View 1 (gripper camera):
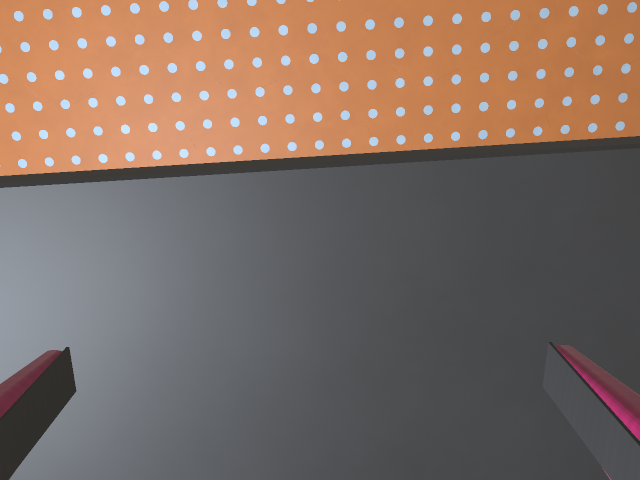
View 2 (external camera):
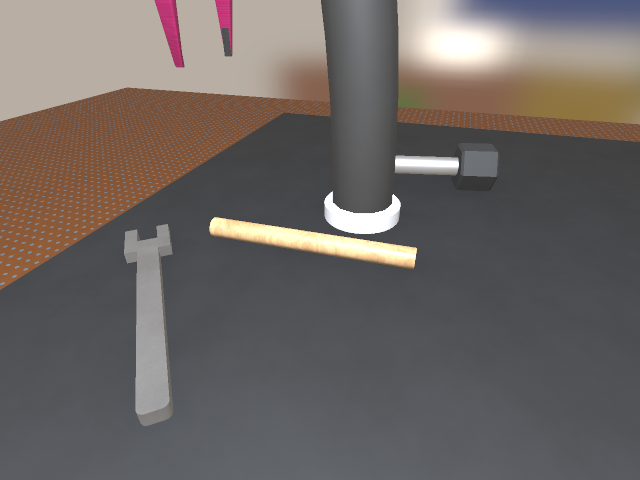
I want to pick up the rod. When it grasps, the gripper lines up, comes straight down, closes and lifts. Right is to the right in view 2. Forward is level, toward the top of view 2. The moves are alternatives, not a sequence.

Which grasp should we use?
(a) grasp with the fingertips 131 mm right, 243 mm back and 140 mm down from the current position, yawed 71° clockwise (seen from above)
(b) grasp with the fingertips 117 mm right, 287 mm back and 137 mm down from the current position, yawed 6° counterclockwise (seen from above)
(b)

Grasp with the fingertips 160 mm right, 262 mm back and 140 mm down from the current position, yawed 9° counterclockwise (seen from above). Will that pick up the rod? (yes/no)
yes

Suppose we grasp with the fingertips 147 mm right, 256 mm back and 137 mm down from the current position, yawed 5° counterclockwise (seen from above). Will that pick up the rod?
Yes.

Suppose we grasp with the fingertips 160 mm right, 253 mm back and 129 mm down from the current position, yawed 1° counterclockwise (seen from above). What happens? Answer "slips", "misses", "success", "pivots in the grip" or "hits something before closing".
slips

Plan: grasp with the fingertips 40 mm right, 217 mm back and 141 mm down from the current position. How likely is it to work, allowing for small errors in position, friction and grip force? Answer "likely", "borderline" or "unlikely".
unlikely

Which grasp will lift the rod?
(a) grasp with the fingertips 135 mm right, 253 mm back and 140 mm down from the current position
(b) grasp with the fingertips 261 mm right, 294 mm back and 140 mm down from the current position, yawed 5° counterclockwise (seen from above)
(a)
